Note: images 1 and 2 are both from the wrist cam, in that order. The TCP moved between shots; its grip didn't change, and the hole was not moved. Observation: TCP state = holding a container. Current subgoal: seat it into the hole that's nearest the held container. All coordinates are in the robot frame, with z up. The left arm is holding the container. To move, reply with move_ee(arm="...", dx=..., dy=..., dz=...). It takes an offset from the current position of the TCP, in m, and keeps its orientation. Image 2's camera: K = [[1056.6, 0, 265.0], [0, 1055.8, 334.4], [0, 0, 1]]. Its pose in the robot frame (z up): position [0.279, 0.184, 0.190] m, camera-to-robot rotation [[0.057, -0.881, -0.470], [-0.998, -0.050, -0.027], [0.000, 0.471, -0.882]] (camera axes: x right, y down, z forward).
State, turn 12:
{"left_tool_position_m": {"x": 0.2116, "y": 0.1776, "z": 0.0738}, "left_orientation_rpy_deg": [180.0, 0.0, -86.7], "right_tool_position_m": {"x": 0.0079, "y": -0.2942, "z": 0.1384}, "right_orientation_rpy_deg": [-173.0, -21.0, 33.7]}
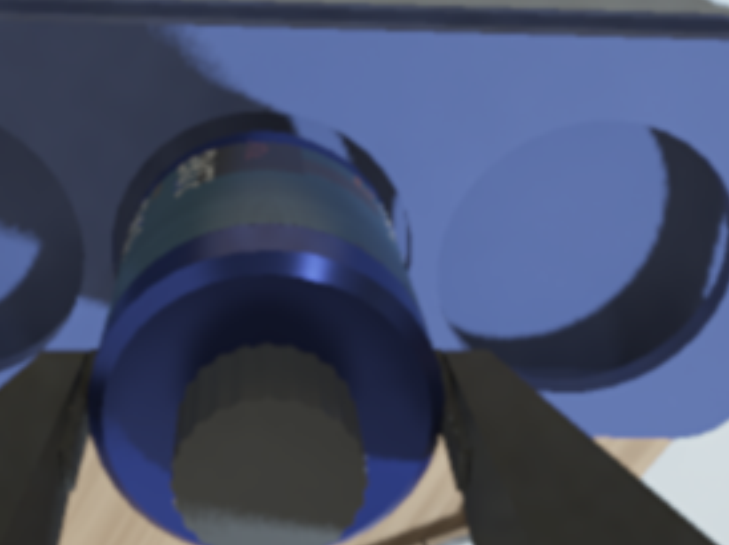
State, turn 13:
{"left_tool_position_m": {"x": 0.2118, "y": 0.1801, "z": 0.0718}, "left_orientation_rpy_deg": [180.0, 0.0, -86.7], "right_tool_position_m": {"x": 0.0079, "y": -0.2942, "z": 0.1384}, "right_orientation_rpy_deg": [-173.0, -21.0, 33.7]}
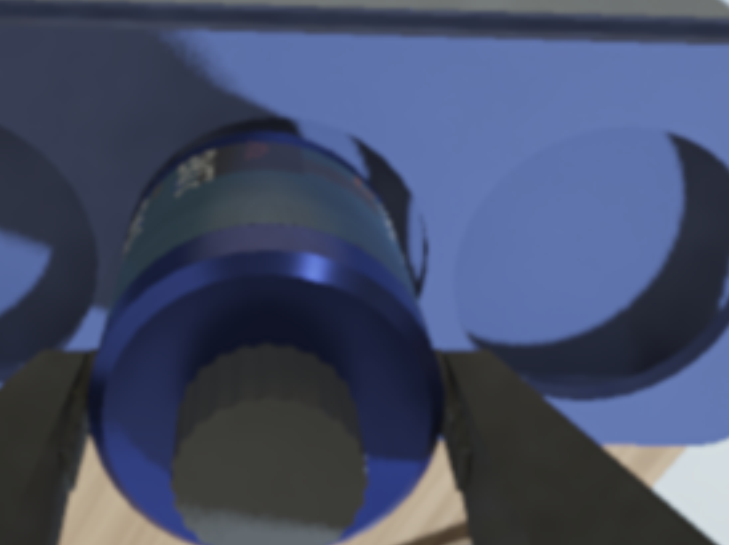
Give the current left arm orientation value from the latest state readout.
[180.0, 0.0, -86.7]
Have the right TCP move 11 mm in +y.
move_ee(arm="right", dx=0.0000, dy=0.0110, dz=0.0000)
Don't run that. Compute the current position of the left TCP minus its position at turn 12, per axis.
{"x": 0.0002, "y": 0.0025, "z": -0.0020}
